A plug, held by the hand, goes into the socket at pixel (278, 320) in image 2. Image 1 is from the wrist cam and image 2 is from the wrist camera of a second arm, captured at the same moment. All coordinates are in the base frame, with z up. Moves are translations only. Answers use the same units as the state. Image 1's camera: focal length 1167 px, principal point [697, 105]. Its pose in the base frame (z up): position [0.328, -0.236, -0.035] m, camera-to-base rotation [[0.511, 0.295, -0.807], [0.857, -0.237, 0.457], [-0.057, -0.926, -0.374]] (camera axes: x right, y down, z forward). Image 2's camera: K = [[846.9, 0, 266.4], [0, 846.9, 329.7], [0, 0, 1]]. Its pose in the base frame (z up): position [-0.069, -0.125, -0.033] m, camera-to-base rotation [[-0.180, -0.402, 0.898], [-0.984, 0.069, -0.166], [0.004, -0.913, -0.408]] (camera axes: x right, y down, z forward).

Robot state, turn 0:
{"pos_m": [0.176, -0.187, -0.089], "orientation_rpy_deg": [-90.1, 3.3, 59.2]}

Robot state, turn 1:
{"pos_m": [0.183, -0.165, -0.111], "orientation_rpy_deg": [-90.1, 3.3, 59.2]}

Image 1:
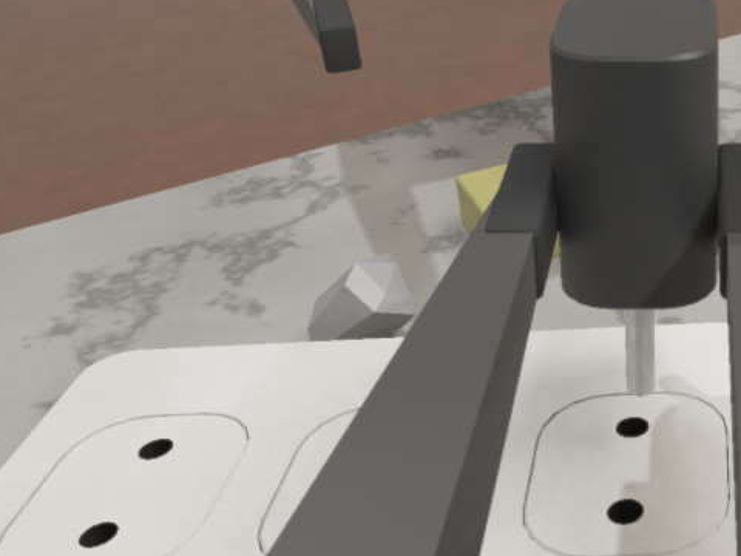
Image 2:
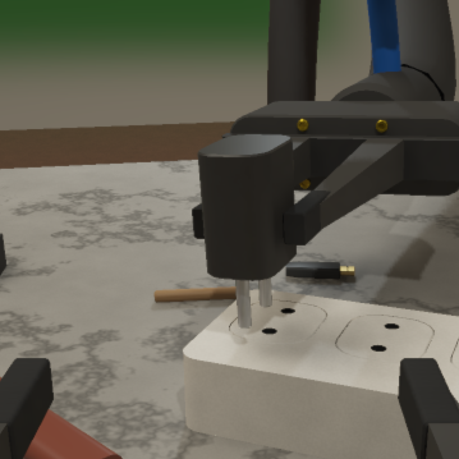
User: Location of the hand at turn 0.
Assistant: [0.176, -0.187, -0.089]

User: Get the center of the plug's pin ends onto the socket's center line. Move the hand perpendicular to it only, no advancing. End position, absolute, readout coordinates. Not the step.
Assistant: [0.197, -0.175, -0.111]

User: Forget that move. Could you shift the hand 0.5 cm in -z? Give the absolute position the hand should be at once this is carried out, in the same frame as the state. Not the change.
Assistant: [0.183, -0.165, -0.116]

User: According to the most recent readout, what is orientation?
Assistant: [-90.1, 3.3, 59.2]
